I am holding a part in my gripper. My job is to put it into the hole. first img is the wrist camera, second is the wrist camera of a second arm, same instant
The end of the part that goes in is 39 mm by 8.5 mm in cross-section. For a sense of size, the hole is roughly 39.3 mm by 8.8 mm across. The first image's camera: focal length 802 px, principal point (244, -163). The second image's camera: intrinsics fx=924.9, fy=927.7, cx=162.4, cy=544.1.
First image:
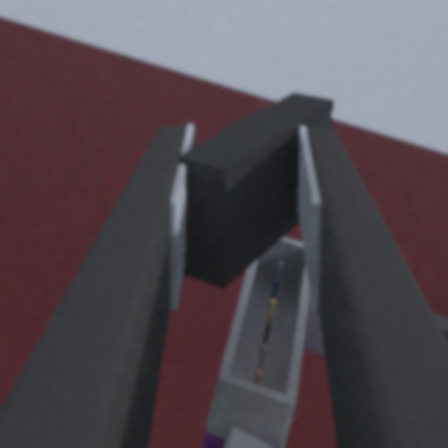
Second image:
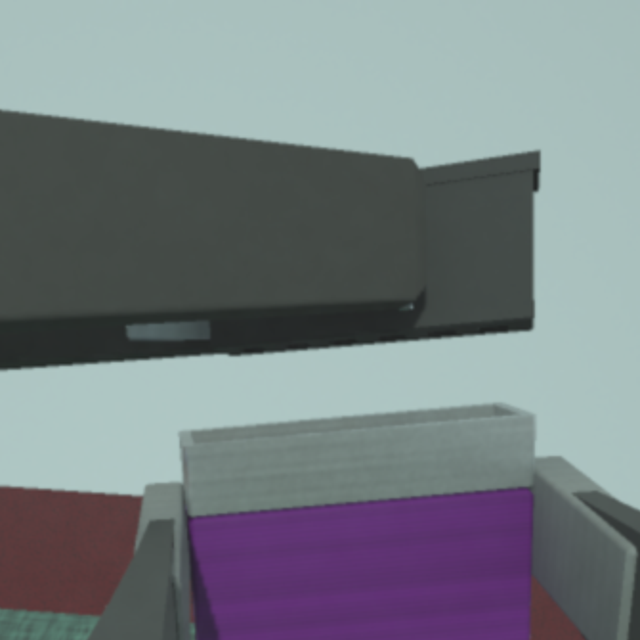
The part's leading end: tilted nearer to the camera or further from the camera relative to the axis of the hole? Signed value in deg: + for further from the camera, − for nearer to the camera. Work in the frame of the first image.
-3
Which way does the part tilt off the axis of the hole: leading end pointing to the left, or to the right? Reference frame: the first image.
Right
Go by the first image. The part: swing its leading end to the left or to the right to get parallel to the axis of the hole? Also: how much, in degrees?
Left, 14°
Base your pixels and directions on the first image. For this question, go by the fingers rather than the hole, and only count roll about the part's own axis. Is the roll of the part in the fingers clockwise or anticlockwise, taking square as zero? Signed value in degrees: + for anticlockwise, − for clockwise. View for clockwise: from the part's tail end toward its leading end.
-30
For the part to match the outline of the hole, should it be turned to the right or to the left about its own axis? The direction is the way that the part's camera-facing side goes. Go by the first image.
Right
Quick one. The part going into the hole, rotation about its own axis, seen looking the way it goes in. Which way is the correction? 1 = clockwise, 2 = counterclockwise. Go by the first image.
2
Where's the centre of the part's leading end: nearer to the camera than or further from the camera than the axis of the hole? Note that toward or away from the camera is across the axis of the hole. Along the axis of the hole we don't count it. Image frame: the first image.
Further
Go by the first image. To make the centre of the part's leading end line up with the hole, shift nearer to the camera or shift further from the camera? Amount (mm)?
Nearer, 3.5 mm
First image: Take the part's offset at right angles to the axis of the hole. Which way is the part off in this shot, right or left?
It's off to the left.
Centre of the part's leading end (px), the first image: (262, 232)
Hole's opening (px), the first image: (273, 303)
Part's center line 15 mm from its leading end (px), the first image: (263, 146)
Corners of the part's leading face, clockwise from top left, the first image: (178, 275), (291, 187), (330, 197), (224, 290)
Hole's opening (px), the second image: (349, 423)
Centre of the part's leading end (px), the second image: (367, 340)
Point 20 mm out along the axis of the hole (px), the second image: (345, 254)
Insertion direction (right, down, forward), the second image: [0.08, 0.96, 0.28]
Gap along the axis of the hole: 9.5 mm
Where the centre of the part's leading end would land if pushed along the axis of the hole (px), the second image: (369, 415)
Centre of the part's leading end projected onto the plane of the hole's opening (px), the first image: (250, 281)
